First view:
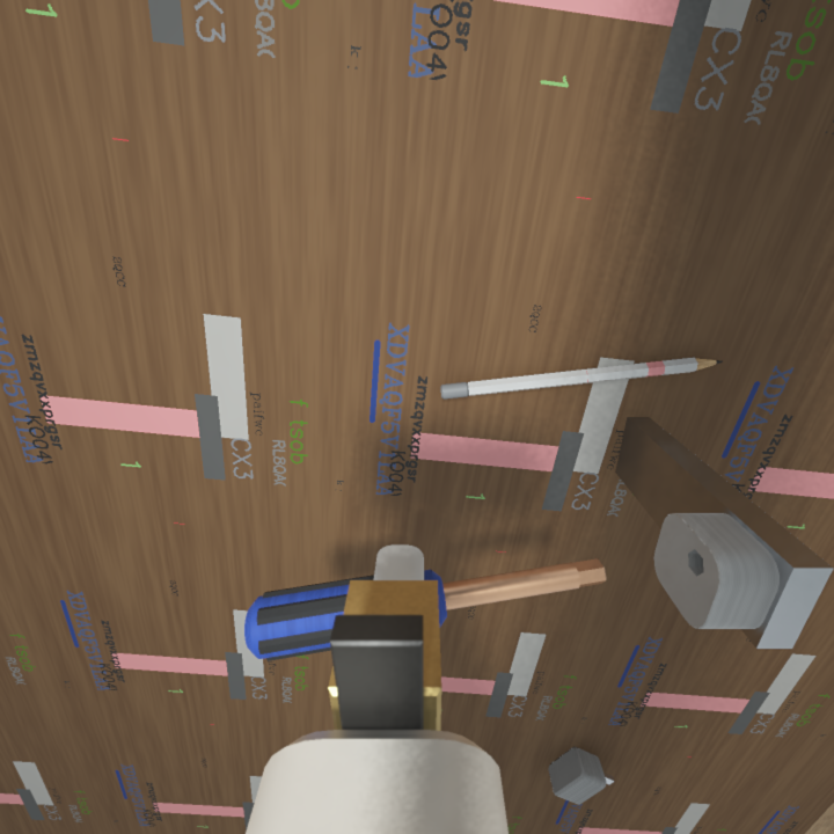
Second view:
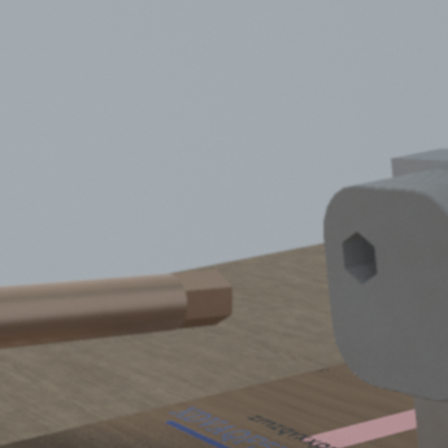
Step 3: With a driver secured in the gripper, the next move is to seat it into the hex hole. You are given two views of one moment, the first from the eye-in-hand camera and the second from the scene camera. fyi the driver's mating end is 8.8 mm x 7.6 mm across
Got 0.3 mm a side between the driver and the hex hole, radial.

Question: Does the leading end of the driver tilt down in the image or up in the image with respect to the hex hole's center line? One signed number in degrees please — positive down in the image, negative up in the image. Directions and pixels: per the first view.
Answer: -8.4

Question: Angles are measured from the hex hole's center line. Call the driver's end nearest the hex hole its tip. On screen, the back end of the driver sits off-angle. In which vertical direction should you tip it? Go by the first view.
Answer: Up

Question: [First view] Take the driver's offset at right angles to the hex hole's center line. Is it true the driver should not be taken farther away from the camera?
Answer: Yes

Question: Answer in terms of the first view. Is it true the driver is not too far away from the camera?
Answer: No

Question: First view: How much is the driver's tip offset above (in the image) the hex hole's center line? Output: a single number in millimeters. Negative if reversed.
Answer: -3

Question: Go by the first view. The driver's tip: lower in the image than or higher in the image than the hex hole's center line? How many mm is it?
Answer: 3 mm lower

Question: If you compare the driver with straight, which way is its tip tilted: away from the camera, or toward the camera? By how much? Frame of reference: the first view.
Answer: Away from the camera, 2.6 degrees

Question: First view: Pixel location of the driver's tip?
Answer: (600, 570)

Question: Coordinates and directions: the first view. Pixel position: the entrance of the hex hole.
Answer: (695, 562)

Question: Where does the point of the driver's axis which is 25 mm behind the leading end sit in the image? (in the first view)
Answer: (533, 581)

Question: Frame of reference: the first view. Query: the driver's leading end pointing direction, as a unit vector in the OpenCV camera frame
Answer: [0.99, -0.12, 0.09]

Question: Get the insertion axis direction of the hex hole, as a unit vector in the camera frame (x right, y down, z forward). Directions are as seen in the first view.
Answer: [1.00, 0.00, 0.00]

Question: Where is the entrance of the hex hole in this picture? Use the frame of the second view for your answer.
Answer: (359, 258)

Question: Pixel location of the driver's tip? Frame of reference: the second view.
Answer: (218, 297)

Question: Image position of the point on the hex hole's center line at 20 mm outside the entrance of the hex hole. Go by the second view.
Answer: (267, 279)

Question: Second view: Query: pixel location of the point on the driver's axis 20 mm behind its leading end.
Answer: (116, 306)

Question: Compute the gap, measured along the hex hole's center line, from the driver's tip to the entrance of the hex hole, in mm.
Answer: 33

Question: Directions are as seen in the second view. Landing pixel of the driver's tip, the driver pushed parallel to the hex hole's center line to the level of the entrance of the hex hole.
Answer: (374, 259)

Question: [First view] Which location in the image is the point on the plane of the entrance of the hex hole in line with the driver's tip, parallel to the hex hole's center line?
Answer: (692, 570)

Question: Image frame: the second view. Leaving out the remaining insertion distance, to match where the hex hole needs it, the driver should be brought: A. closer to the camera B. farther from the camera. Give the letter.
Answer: B

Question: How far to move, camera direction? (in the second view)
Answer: 4 mm away from the camera.
